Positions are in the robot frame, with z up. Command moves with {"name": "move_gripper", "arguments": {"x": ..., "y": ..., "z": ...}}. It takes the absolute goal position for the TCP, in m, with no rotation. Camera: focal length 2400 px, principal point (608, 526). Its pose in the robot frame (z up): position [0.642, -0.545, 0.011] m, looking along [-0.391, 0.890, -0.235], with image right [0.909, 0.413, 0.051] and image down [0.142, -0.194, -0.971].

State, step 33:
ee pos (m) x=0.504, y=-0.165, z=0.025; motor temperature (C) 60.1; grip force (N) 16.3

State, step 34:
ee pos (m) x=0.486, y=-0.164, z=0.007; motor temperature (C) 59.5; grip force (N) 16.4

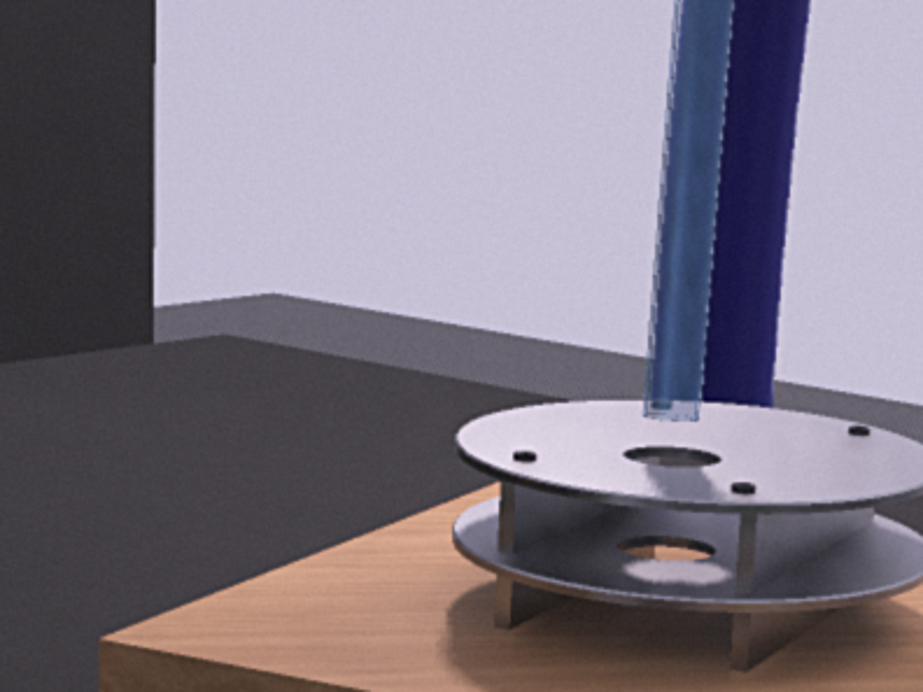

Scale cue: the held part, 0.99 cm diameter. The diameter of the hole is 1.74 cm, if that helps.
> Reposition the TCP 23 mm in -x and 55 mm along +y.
{"name": "move_gripper", "arguments": {"x": 0.463, "y": -0.109, "z": 0.007}}
